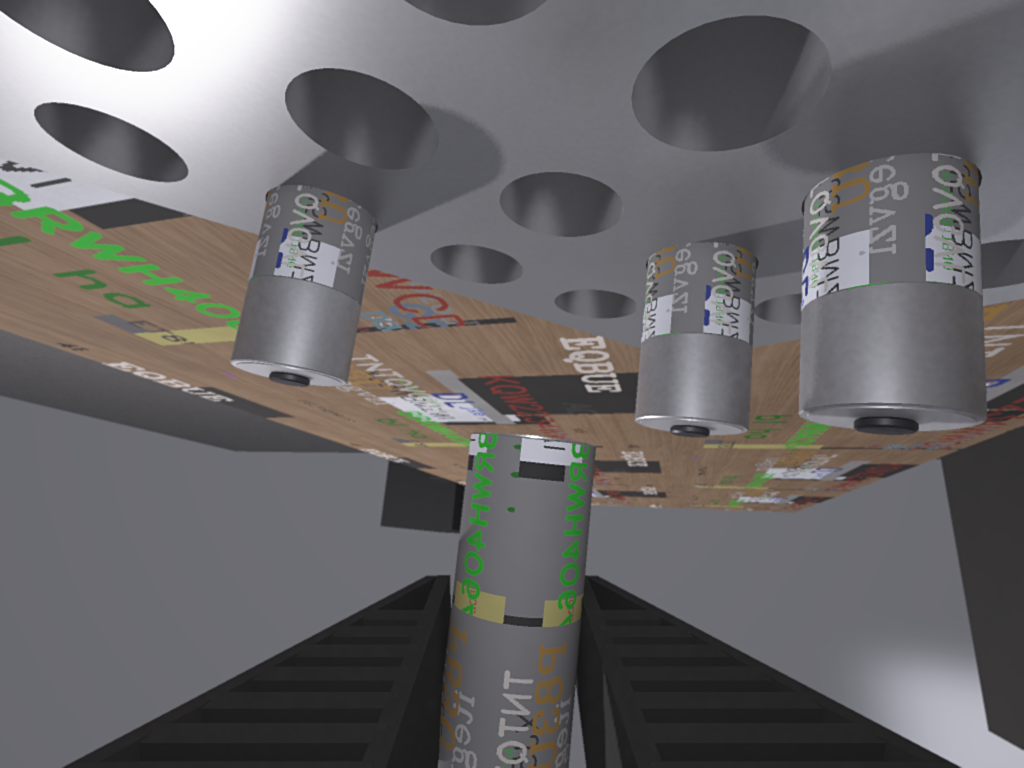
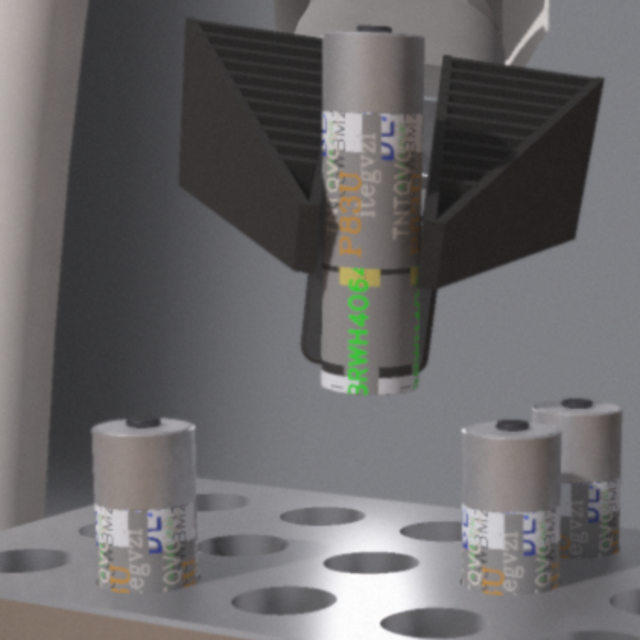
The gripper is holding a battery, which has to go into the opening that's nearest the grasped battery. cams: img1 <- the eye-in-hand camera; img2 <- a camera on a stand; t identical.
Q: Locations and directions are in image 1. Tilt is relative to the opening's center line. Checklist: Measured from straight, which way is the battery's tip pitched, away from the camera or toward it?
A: The tip is pitched 3° toward the camera.

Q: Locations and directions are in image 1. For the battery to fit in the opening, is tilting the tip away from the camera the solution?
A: Yes

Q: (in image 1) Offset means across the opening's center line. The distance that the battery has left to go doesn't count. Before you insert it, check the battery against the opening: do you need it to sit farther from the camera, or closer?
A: Closer
